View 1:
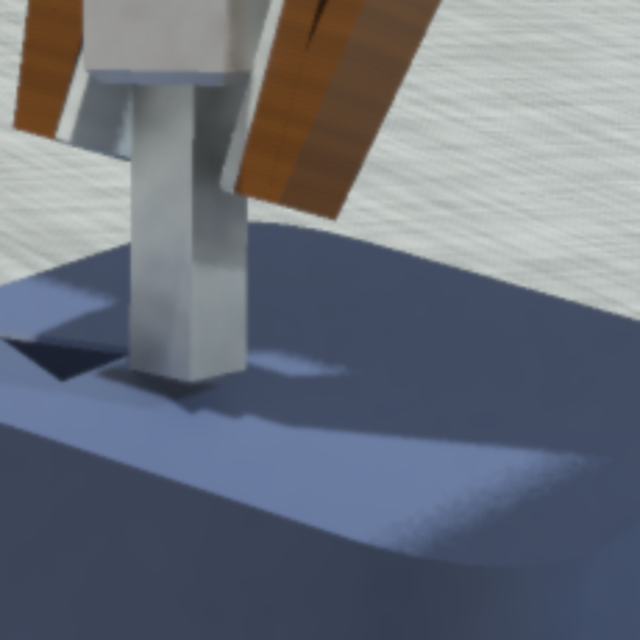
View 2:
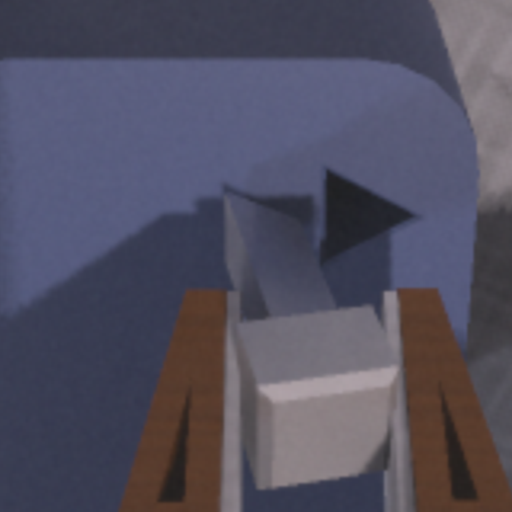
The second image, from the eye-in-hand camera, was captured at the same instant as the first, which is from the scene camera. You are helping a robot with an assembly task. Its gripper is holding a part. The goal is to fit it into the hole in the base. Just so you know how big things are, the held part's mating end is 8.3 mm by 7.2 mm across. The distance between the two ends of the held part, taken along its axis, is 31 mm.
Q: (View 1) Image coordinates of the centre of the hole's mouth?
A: (64, 352)

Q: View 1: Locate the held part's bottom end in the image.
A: (188, 378)

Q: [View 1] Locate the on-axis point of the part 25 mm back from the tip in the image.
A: (191, 25)

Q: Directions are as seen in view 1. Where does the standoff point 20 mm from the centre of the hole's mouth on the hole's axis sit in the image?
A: (105, 85)

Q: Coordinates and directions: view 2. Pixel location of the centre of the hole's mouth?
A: (355, 218)

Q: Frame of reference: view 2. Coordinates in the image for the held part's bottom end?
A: (249, 223)

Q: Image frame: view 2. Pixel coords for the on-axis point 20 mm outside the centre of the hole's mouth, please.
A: (368, 330)

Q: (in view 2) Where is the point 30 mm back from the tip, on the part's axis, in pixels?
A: (327, 430)

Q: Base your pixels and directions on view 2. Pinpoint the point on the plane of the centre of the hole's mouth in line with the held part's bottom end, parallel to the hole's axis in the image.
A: (249, 217)

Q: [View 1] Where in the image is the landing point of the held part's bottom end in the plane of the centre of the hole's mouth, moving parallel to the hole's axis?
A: (186, 392)

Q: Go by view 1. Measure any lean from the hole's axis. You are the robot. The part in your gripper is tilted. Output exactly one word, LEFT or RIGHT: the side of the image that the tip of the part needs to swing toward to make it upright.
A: LEFT

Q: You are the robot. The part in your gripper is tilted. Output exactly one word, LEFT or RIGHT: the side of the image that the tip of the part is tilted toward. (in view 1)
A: RIGHT

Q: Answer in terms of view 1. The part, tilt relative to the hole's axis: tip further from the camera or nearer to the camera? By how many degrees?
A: nearer, 10.9°

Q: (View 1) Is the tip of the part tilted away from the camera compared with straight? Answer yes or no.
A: no

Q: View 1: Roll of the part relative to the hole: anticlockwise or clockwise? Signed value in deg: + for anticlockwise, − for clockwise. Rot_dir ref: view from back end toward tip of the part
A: 0.0

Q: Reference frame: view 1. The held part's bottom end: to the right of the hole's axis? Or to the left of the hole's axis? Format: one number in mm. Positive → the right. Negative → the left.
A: 9

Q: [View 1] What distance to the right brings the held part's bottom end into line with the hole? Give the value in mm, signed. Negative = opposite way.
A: -9

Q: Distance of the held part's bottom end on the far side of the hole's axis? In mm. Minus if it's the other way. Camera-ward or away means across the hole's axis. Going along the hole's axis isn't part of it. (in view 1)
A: -5

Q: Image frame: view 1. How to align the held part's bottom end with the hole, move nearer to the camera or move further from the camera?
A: further

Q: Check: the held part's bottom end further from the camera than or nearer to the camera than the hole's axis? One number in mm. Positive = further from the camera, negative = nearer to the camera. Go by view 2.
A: -1

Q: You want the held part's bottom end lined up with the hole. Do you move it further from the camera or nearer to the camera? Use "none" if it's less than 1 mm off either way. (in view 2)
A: none

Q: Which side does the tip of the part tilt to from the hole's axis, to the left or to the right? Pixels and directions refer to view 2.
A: left

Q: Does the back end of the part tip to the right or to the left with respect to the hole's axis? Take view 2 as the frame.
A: right

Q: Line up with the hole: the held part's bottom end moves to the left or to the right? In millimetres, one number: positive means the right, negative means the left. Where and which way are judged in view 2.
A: 10
